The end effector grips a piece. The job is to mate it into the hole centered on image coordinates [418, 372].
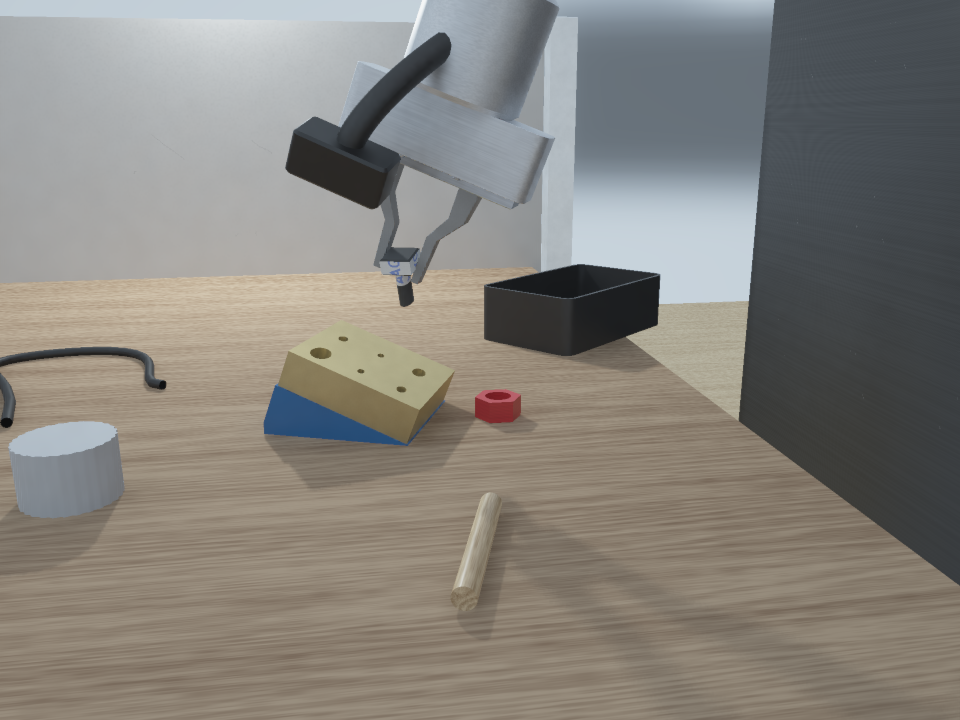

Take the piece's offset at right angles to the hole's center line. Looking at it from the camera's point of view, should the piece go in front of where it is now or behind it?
behind
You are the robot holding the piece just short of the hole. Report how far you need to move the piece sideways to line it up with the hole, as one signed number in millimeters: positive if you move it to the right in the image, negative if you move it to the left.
+21.8 mm
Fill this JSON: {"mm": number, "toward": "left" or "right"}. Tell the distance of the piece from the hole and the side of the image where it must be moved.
{"mm": 21.8, "toward": "right"}
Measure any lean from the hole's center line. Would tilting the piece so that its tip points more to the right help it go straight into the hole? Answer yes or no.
no
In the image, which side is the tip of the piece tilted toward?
Right
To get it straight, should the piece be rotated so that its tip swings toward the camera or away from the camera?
Toward the camera
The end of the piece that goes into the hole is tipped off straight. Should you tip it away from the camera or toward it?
toward
